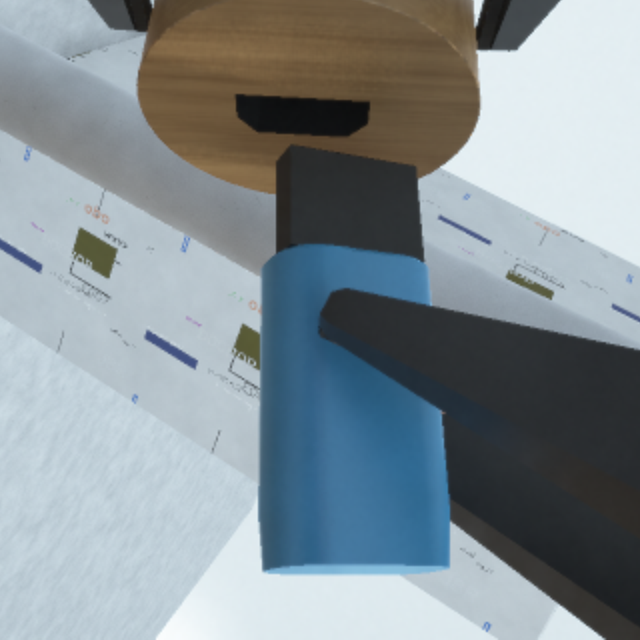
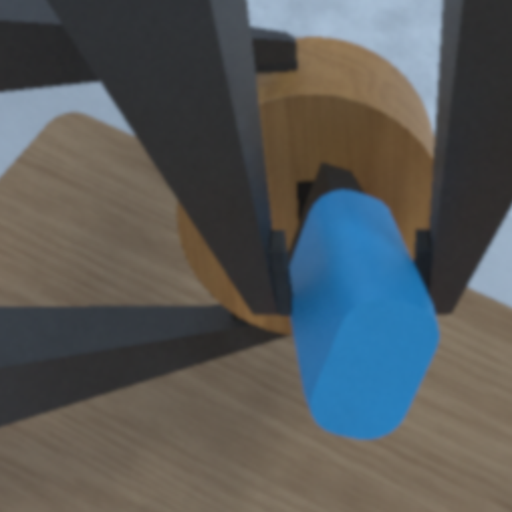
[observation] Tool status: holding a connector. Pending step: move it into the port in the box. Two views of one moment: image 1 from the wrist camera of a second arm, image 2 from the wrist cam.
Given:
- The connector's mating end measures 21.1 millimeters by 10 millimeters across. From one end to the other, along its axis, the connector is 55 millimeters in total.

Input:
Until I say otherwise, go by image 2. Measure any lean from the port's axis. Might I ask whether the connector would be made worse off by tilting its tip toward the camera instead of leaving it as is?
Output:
No
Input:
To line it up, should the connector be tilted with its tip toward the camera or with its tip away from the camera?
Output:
Tilt it 5° with its tip toward the camera.
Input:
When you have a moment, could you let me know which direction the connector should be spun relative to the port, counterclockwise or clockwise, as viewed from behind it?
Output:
Counterclockwise
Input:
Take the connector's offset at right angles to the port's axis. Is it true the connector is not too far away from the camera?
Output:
Yes
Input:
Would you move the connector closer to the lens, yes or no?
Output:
No
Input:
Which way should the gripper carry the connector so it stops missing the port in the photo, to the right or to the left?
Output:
It should carry it to the left.
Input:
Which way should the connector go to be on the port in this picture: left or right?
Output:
left
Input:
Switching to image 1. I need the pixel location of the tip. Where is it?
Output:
[341, 167]
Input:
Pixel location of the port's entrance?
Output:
[302, 116]
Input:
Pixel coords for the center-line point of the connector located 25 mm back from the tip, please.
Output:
[347, 328]
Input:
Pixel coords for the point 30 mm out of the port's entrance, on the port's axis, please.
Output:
[288, 289]
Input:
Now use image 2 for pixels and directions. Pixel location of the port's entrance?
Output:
[323, 229]
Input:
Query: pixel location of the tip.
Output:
[327, 219]
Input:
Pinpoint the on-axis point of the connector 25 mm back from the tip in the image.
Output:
[345, 277]
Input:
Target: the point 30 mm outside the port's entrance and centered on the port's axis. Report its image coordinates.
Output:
[323, 310]
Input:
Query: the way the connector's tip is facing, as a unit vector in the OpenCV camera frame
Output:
[-0.14, -0.51, 0.85]
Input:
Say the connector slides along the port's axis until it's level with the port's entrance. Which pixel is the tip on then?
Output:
[327, 198]
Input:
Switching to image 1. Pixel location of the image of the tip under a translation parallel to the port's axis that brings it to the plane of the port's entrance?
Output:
[343, 122]
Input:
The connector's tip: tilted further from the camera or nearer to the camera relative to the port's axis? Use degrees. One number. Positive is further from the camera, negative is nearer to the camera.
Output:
-7
